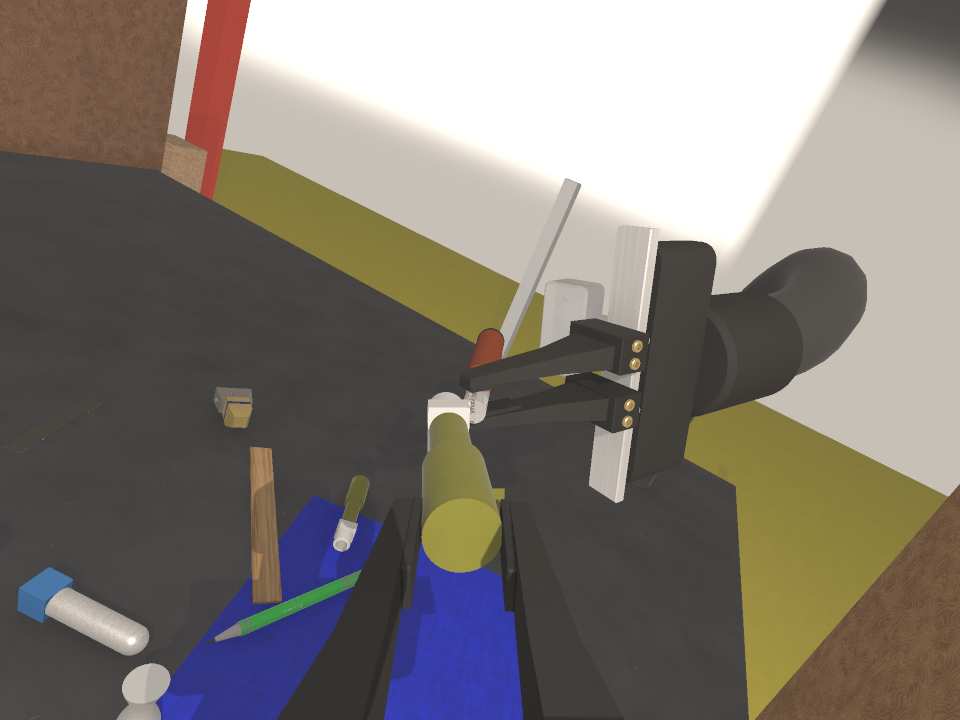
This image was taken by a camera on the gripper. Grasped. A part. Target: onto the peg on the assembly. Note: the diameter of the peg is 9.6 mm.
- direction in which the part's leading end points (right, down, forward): [-0.10, -0.22, 0.97]
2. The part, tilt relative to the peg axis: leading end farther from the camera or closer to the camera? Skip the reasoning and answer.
farther
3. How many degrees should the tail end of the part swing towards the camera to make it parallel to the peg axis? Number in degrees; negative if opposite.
-7
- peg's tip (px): (473, 411)
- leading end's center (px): (445, 409)
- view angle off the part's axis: 18°
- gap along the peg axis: 1 mm
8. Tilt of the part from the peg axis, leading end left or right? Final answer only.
left
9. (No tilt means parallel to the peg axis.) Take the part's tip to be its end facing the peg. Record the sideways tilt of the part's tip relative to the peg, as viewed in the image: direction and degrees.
Left, 9°
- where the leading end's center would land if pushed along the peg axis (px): (446, 408)
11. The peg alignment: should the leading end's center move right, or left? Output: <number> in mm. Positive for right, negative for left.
10
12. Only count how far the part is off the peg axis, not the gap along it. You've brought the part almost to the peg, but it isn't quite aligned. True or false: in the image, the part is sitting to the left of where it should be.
True
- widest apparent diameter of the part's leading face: 38 px
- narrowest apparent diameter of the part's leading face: 36 px
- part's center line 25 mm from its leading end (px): (448, 433)
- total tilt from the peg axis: 12°
